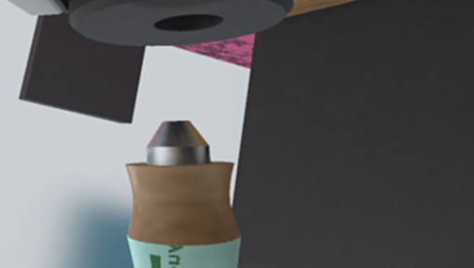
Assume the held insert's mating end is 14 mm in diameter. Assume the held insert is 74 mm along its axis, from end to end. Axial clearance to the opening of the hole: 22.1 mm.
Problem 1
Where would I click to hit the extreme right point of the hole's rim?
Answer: (224, 20)

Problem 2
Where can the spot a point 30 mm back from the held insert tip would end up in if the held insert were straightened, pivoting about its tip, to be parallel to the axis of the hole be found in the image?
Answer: (185, 263)

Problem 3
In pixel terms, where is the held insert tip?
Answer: (176, 120)

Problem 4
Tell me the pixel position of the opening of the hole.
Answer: (188, 23)

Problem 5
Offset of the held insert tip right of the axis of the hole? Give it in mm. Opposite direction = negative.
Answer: -4.4

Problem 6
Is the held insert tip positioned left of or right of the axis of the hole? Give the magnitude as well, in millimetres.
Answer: left, 4.4 mm

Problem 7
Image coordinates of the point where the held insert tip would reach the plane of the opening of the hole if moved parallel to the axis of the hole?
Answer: (169, 26)

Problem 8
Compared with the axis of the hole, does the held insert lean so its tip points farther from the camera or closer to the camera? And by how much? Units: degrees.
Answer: closer, 2°

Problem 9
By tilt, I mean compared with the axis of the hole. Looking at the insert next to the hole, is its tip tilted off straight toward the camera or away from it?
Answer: Its tip is tilted off toward the camera.

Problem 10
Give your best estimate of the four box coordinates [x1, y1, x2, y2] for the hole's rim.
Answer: [154, 14, 224, 31]

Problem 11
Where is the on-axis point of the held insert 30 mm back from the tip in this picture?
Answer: (184, 262)

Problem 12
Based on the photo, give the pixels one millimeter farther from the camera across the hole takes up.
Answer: 1.0

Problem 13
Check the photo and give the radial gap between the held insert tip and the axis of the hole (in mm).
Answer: 4.6 mm
